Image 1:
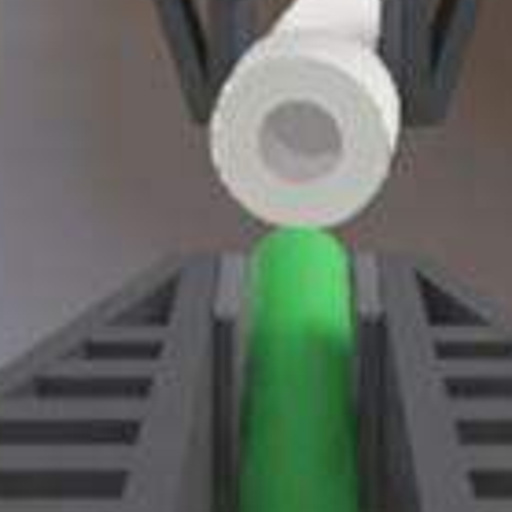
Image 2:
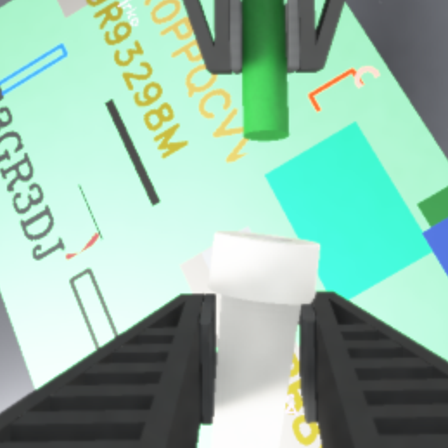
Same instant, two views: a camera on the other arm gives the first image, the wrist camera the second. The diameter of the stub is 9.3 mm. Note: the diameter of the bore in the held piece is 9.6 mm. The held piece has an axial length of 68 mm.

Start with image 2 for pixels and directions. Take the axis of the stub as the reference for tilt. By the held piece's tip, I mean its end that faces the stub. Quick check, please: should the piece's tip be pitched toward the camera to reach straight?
No
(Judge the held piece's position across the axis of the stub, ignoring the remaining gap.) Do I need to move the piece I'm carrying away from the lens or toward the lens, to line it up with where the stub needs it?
I need to move it away from the lens.
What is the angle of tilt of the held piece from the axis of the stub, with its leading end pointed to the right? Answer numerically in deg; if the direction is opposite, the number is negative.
8
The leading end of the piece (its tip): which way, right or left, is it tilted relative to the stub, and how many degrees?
Right, 8°
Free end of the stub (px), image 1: (298, 268)
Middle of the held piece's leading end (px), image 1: (300, 142)
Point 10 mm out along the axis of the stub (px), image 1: (298, 209)
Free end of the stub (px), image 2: (266, 135)
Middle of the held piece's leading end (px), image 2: (267, 237)
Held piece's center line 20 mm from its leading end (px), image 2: (255, 349)
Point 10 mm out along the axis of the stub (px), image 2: (267, 186)
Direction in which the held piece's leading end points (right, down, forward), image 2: [0.12, -0.98, 0.17]
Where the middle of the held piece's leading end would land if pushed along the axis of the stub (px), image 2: (265, 133)
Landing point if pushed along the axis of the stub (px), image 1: (300, 251)
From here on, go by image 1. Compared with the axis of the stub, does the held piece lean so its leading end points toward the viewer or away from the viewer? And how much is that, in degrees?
Toward, 10°
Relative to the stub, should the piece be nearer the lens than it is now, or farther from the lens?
Farther
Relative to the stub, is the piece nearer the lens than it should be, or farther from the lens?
Nearer
